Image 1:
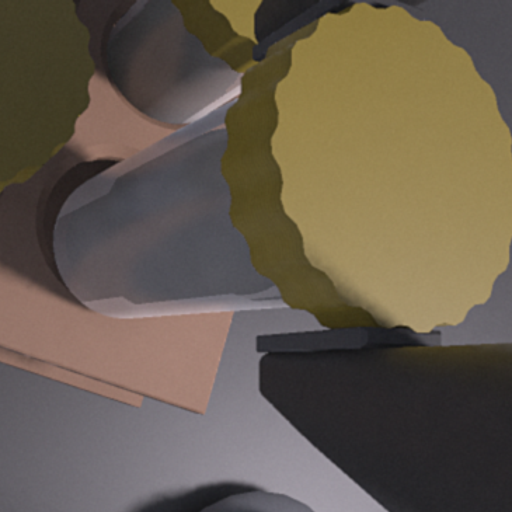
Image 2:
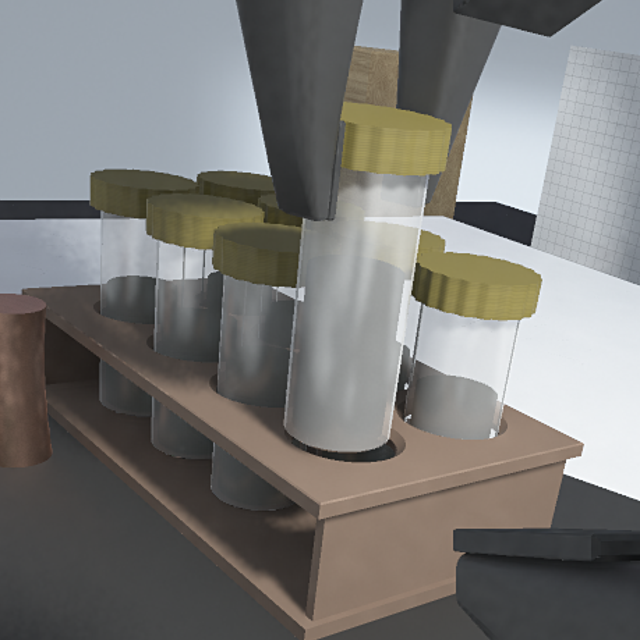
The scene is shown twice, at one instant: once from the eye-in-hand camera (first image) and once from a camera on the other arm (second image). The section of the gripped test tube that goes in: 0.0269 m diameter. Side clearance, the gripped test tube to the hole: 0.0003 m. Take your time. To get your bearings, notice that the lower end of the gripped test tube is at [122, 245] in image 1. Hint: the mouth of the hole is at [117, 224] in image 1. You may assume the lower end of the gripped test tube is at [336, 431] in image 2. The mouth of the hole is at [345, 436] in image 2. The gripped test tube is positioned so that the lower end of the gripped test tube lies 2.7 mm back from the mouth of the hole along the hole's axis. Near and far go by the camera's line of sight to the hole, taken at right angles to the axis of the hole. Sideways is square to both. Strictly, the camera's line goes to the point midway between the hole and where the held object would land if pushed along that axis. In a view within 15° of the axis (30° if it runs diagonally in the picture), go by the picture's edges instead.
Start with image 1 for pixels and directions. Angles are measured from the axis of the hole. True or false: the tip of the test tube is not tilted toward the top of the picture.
False
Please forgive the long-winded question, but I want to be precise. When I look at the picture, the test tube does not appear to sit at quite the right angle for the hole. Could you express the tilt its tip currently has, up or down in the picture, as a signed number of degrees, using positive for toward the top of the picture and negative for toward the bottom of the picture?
+2°
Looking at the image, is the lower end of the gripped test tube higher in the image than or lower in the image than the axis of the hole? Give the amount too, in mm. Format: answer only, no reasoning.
Lower, 3.9 mm
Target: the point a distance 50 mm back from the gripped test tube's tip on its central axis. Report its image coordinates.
[272, 200]
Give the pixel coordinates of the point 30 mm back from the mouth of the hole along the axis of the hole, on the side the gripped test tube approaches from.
[186, 189]
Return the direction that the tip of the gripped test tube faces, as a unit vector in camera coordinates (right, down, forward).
[-0.46, -0.04, 0.89]
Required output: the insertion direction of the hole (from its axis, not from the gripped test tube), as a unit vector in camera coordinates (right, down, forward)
[-0.44, 0.00, 0.90]
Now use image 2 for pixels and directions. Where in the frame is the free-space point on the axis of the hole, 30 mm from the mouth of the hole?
[359, 323]
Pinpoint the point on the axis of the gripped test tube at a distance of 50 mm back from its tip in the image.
[360, 233]
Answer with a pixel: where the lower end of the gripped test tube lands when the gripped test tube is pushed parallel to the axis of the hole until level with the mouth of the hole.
[335, 441]
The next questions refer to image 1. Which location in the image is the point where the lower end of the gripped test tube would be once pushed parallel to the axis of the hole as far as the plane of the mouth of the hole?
[117, 247]
